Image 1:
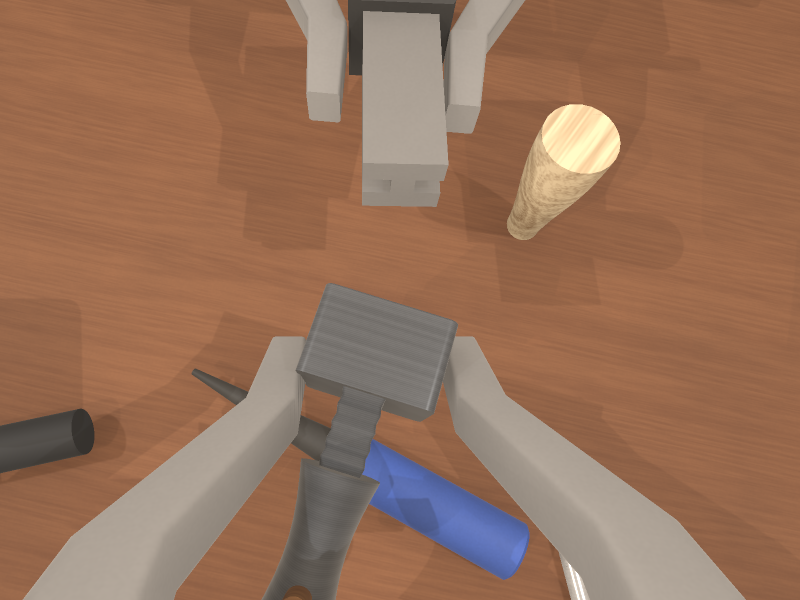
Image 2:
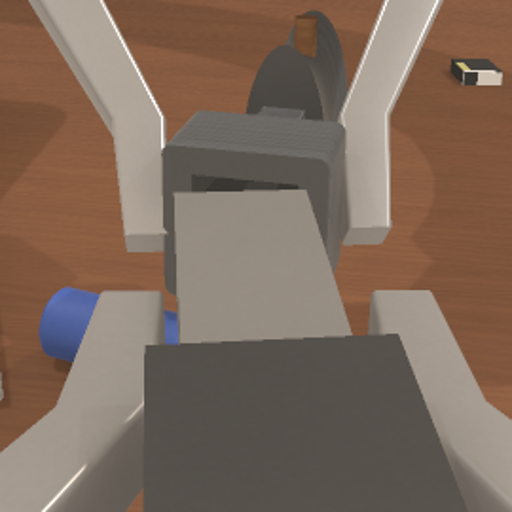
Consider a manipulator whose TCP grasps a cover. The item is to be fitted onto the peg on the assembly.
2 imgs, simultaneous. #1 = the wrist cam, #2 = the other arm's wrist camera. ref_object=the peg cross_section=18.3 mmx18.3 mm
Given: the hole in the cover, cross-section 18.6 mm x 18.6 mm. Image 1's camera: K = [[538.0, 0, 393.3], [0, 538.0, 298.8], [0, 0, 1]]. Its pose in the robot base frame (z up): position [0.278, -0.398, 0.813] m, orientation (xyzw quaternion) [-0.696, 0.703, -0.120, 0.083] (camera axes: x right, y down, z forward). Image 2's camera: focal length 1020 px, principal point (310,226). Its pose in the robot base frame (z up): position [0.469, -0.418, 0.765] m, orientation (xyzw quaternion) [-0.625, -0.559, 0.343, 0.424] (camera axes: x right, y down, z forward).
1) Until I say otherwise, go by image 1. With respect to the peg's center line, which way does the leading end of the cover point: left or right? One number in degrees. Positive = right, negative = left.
17.9
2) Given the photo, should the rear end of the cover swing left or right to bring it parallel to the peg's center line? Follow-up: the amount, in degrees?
Right, 17.9 degrees
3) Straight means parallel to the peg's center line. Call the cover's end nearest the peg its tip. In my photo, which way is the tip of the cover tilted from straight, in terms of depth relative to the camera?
Toward the camera
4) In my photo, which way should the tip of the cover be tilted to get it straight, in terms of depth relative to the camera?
Away from the camera
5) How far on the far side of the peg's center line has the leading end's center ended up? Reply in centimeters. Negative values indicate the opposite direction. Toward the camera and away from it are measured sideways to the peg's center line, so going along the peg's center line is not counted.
1.12
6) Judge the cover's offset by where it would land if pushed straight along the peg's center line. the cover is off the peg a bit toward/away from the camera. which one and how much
away, 11.2 mm
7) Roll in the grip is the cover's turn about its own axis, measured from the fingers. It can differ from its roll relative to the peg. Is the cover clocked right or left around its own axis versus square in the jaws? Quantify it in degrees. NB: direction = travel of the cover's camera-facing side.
Left, 0.5 degrees
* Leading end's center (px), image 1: (389,318)
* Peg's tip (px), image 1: (402,186)
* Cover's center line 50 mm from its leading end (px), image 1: (318,543)
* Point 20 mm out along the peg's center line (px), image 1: (404,266)
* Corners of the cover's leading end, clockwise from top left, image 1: (325,280), (460,321), (440,349), (332,315)
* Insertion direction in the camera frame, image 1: [-0.02, -0.94, 0.33]
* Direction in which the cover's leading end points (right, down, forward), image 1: [0.29, -0.91, 0.29]
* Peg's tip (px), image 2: (240,249)
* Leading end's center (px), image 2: (244,229)
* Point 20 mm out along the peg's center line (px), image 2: (230,190)
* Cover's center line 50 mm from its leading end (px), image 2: (296,138)
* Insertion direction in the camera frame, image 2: [0.14, 0.45, -0.88]
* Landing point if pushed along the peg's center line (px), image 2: (259,316)
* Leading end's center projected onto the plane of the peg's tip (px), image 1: (387,210)
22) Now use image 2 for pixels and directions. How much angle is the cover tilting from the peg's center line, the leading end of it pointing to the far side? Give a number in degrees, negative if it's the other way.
-5.8
